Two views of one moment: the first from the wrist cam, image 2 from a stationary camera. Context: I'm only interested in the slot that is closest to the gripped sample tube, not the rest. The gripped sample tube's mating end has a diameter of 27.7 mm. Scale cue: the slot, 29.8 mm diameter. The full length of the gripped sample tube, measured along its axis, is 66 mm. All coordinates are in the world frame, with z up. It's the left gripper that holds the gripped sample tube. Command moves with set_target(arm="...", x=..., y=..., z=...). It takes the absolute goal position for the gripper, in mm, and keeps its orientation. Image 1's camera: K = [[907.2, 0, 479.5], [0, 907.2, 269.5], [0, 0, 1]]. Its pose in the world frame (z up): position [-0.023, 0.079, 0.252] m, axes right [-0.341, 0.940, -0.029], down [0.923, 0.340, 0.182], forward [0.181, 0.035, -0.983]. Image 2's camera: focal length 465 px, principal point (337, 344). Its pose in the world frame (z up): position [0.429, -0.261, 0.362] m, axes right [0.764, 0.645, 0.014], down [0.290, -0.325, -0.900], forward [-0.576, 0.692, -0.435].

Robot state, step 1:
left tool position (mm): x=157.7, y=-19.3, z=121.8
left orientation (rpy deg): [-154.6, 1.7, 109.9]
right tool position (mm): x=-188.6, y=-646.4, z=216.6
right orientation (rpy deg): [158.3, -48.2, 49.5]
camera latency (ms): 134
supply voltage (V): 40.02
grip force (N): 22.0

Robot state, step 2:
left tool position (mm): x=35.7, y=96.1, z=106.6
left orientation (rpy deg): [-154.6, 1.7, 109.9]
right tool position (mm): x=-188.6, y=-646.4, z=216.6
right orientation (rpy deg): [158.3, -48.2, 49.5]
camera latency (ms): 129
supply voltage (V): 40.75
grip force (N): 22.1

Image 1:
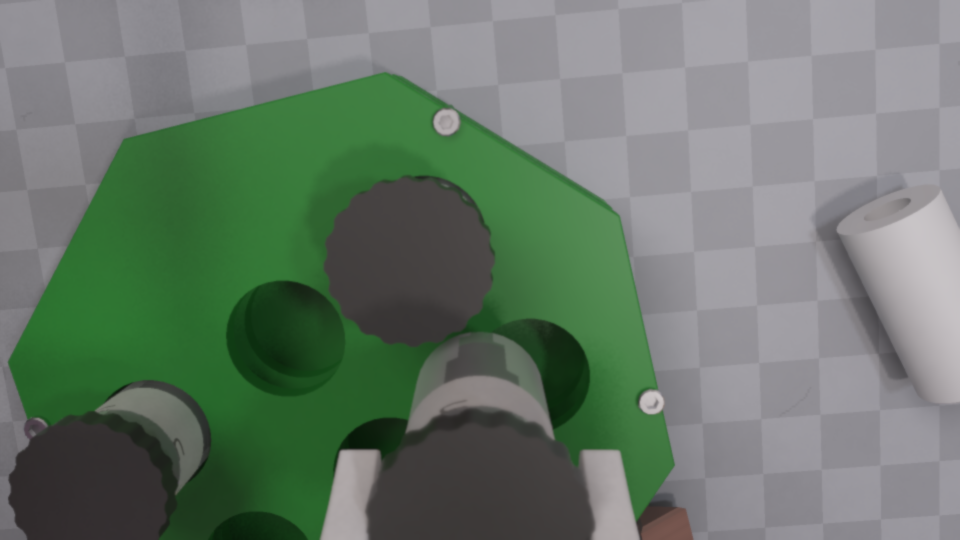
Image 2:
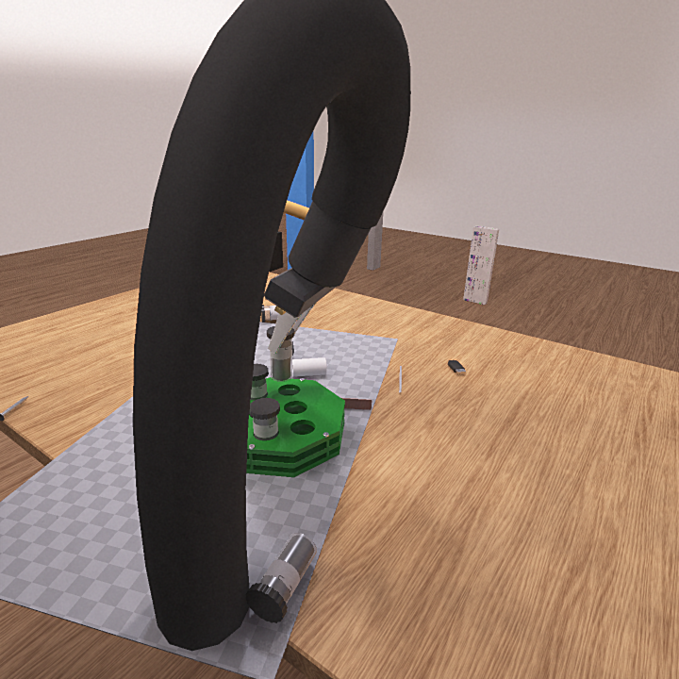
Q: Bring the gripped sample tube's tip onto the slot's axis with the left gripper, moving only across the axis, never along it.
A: set_target(arm="left", x=35.6, y=108.6, z=106.6)
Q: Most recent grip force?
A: 22.1 N
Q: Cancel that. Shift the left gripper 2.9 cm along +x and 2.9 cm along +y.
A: set_target(arm="left", x=64.7, y=125.1, z=106.6)
